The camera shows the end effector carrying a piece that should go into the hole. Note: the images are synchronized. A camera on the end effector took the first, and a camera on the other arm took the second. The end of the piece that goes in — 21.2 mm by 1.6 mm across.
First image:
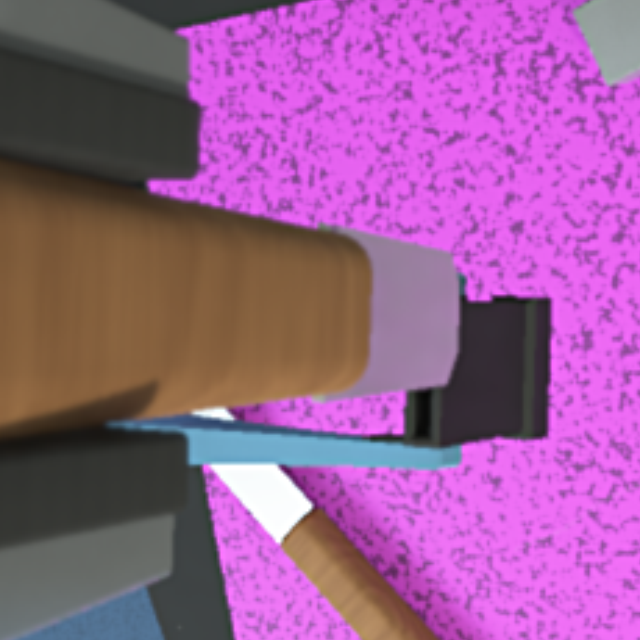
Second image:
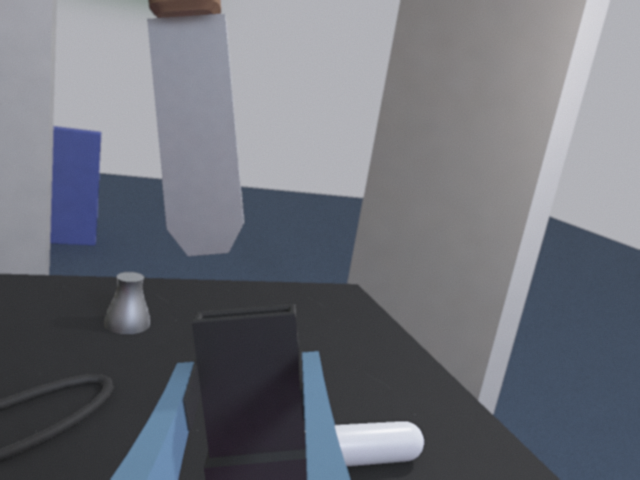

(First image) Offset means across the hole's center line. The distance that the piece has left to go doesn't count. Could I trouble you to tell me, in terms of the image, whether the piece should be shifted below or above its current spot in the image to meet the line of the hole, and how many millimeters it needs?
Below, 9.2 mm

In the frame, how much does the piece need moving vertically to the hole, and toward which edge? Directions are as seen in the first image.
9.2 mm, toward the bottom edge

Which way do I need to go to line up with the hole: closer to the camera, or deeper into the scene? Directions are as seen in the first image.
Deeper into the scene.

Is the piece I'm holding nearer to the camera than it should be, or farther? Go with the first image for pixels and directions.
It's nearer than it should be.

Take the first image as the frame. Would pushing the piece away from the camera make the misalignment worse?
No

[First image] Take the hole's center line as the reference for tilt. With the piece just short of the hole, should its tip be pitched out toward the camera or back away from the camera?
Out toward the camera

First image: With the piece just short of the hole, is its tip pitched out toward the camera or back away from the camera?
Back away from the camera
